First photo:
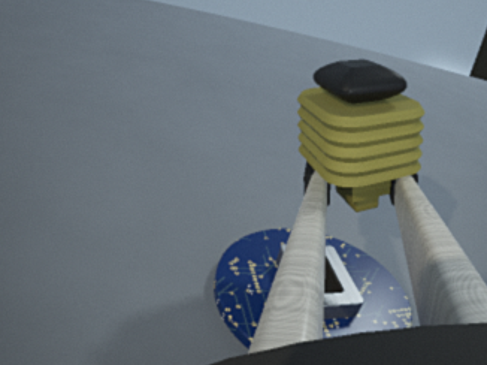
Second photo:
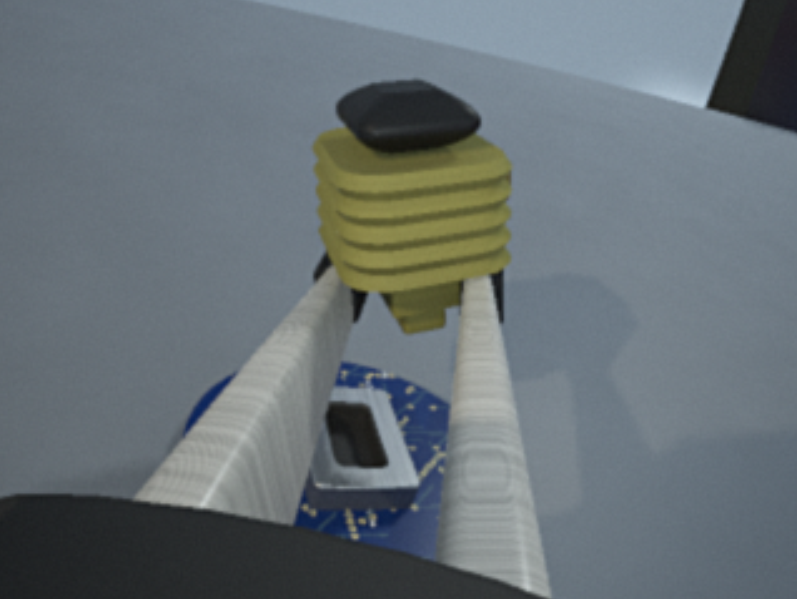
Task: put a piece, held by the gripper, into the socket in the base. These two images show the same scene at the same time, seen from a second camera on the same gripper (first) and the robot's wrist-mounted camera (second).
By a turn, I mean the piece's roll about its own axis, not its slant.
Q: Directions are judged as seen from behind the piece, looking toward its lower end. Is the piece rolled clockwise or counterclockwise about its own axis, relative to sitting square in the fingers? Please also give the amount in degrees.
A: 23.5° counterclockwise
